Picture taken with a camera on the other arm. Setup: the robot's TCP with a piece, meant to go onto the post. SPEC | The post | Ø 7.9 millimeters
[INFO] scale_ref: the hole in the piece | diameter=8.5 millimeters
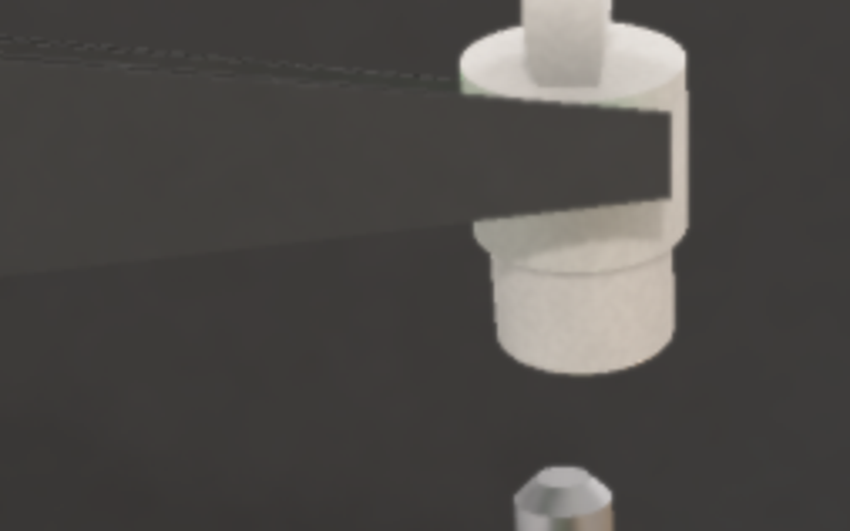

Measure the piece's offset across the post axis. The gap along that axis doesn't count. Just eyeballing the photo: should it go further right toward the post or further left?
It should go further left.
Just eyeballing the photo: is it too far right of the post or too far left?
It's too far right.
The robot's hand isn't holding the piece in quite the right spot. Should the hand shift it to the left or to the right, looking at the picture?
It should shift it to the left.
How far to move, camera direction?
6.3 mm toward the camera.
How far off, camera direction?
6.3 mm too far from the camera.
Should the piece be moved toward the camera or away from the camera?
toward the camera
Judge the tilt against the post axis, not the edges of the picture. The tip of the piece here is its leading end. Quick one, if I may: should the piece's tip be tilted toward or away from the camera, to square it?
Toward
